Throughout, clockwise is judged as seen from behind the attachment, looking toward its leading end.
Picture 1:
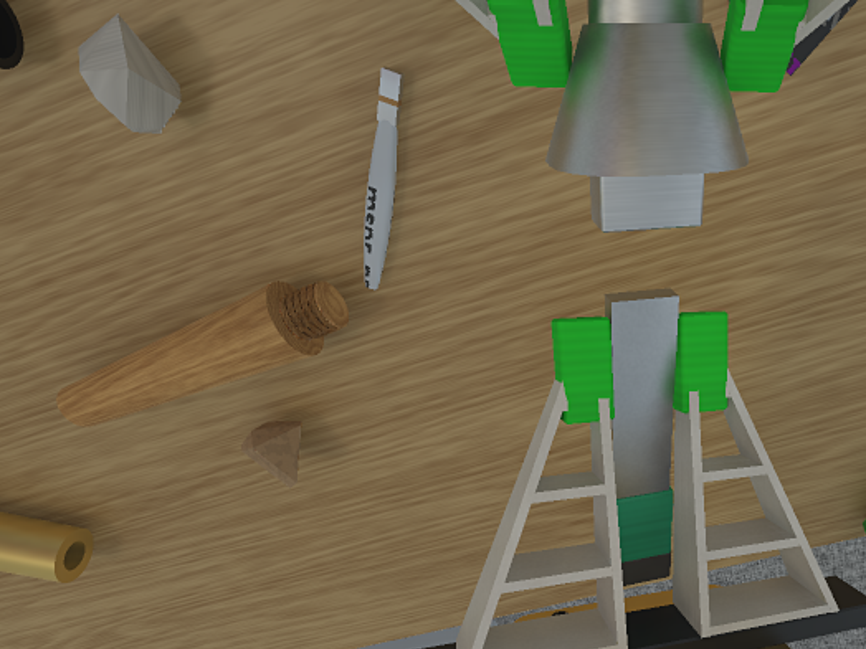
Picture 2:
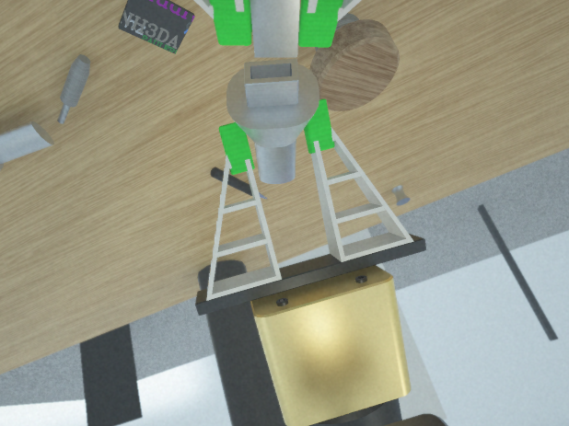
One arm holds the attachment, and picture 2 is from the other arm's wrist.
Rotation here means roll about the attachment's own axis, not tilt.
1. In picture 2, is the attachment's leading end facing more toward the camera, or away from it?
toward
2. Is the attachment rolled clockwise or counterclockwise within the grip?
counterclockwise
